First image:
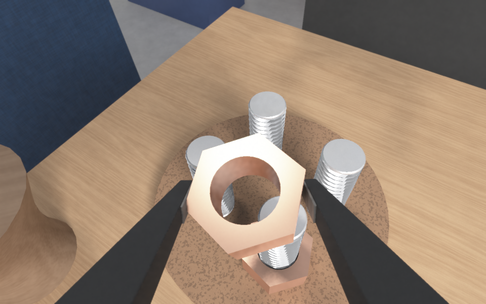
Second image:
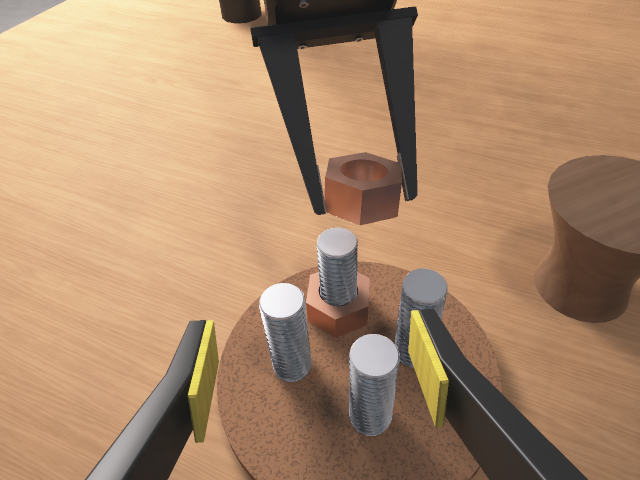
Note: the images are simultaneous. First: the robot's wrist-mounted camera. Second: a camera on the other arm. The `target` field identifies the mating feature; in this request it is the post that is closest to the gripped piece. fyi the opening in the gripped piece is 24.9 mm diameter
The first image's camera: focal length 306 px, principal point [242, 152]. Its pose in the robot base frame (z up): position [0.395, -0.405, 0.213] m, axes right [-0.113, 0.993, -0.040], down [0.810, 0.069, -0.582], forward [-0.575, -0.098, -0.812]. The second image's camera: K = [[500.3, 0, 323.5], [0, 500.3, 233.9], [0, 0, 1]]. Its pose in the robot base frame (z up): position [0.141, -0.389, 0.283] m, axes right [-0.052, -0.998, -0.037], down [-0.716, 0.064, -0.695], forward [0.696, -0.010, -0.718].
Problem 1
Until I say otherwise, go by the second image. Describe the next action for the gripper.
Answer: Swing the gripped piece's tail end 3° left and 12° closer to the camera, pivoting on its bottom. Shift the gripped piece 14 mm left and 7 mm closer to the camera. Then push it straight on.
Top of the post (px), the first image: [282, 216]
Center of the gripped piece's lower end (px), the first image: [251, 203]
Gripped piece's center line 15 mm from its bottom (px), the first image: [246, 193]
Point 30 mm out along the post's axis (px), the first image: [287, 185]
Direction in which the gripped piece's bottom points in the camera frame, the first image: [0.14, 0.41, 0.90]
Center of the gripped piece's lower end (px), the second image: [361, 203]
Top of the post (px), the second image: [337, 241]
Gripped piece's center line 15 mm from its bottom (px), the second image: [363, 179]
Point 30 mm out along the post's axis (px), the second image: [335, 201]
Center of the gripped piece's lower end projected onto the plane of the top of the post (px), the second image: [360, 232]
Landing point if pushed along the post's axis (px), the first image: [252, 225]

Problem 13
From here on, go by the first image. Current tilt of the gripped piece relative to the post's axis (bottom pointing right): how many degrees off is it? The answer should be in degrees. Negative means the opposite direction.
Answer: +4

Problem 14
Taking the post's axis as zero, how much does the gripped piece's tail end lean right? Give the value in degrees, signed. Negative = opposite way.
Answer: -4
